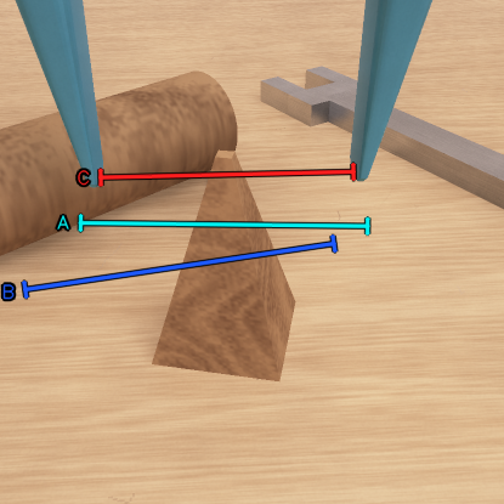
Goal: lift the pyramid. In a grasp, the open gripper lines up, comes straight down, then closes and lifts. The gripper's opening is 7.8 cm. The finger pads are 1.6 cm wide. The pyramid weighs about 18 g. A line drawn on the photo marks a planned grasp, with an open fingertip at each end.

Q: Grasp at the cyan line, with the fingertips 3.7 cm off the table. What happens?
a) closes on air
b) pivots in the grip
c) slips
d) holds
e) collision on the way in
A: d
